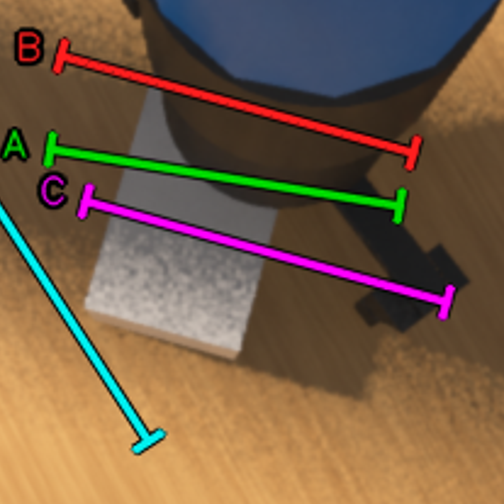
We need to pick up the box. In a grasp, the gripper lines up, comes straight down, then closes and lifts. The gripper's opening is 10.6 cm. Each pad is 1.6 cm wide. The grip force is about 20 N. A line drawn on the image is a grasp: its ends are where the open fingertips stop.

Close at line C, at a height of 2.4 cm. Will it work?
Yes
